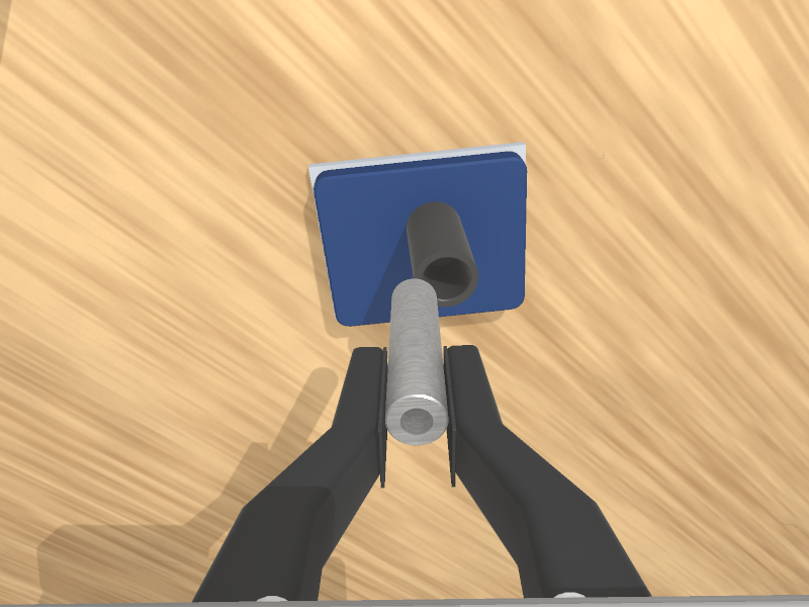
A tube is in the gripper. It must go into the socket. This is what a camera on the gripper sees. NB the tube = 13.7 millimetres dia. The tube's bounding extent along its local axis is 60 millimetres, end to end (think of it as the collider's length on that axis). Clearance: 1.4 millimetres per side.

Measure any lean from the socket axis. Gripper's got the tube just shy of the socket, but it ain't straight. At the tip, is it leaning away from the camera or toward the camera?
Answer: Away
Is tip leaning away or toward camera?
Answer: away
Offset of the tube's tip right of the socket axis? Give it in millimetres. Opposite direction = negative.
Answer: -11.3
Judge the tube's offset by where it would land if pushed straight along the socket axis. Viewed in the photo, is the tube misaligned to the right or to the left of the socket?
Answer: Left
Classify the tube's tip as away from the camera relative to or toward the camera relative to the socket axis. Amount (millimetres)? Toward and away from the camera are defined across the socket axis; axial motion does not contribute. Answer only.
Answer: toward, 7.7 mm
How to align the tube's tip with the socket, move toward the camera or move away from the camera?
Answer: away
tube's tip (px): [414, 299]
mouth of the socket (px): [446, 279]
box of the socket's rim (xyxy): [422, 257, 470, 300]
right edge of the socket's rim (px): [470, 274]
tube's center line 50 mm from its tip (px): [416, 395]
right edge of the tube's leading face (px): [436, 295]
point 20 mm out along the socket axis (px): [454, 310]
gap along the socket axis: 21.4 mm
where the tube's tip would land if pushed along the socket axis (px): [409, 266]
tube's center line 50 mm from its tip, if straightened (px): [429, 409]
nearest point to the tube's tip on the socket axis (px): [454, 313]
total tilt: 6°
